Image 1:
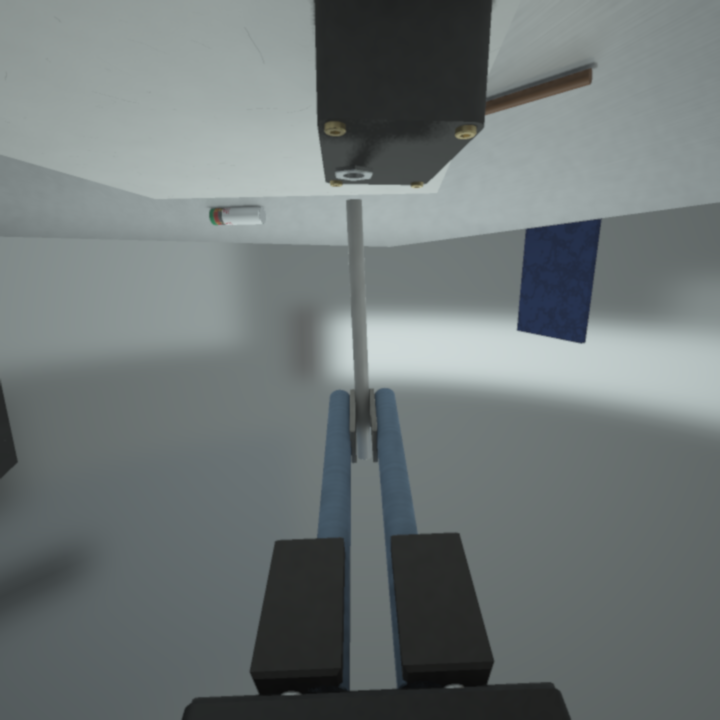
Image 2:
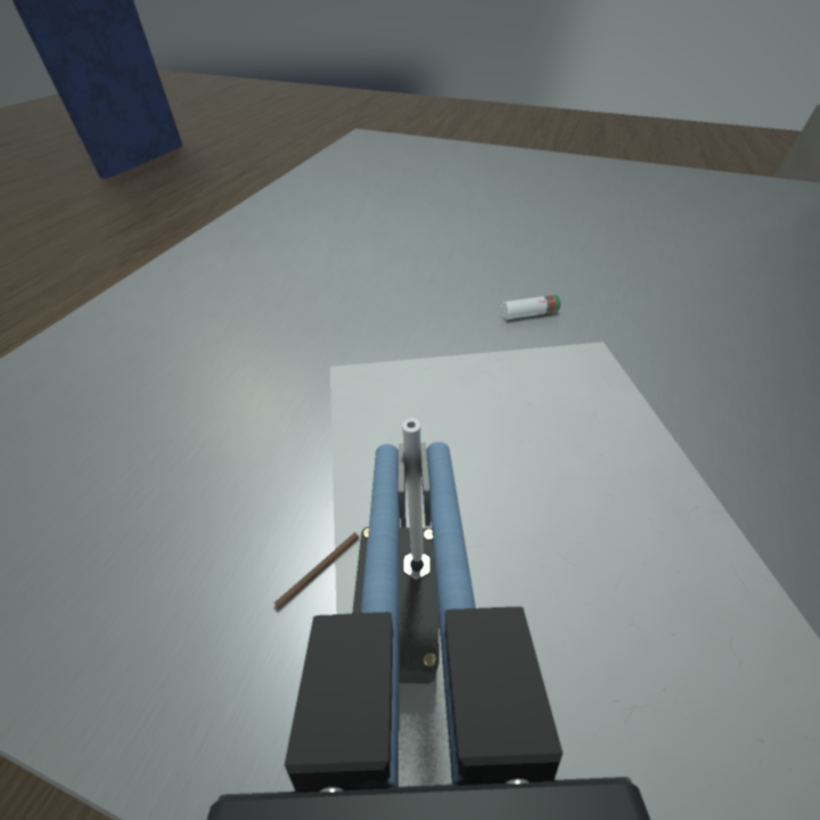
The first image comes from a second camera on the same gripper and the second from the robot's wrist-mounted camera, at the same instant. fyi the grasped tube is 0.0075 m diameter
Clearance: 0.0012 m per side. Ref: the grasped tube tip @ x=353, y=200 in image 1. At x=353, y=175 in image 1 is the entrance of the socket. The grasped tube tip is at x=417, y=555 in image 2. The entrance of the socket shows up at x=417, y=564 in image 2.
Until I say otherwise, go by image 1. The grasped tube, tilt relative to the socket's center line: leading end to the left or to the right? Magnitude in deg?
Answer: Left, 2 degrees

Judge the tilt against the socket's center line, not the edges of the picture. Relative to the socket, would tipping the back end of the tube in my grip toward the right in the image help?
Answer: No

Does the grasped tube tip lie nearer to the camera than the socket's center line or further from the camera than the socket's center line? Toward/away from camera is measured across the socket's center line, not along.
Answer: Further

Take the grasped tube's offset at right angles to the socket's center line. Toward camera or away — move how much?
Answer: 1.6 mm toward the camera.
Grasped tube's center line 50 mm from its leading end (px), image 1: x=358, y=309
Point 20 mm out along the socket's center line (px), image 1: x=354, y=222
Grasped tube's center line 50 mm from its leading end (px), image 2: x=415, y=517
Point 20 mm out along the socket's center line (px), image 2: x=417, y=551
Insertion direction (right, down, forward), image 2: [-0.01, 0.69, 0.73]
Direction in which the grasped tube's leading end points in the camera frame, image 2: [0.03, 0.69, 0.73]
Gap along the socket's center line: 10.1 mm
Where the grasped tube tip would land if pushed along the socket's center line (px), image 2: x=416, y=561
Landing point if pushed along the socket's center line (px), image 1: x=353, y=176

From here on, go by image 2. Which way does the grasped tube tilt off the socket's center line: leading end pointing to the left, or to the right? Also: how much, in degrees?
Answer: Right, 2 degrees

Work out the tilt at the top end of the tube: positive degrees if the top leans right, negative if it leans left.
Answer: -2°
